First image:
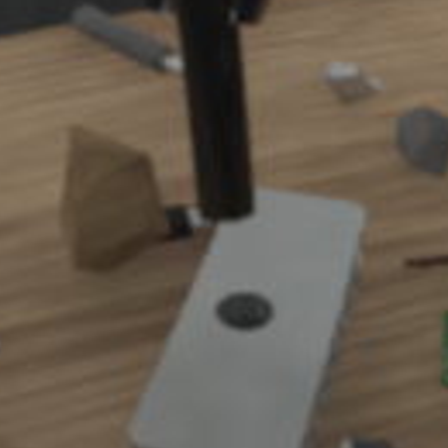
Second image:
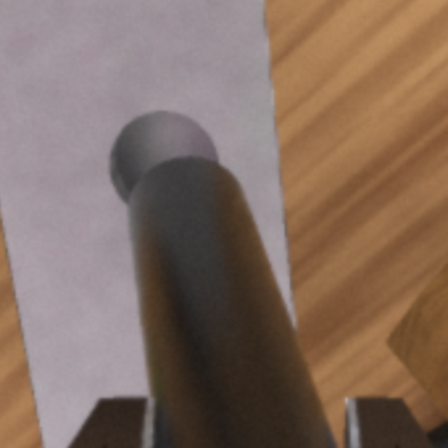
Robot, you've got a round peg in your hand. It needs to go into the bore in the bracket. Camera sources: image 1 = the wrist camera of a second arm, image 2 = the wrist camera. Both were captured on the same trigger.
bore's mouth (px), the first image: [244, 311]
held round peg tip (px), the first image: [226, 210]
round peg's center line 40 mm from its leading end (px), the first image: [210, 44]
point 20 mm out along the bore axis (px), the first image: [245, 246]
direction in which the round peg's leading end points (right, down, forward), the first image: [0.14, 0.80, 0.58]
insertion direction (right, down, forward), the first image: [0.10, 0.67, 0.74]
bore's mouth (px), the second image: [164, 167]
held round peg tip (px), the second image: [187, 214]
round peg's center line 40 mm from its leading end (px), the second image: [230, 389]
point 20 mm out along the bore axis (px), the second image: [153, 197]
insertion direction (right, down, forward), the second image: [0.00, -0.36, 0.93]
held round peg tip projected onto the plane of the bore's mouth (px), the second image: [198, 168]
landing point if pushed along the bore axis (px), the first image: [227, 306]
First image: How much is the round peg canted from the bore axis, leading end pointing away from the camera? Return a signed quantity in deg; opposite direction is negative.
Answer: -11
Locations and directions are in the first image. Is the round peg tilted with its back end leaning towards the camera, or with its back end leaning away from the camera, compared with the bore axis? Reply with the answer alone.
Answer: away
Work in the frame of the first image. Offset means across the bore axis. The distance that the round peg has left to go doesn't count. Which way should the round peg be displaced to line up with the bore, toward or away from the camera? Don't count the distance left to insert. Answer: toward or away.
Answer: toward
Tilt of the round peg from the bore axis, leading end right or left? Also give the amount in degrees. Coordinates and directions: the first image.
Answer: right, 4°
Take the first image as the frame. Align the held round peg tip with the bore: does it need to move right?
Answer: yes
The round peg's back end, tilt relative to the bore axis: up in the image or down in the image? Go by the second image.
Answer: down
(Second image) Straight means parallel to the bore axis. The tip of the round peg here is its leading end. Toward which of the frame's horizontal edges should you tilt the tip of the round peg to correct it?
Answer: Toward the bottom edge
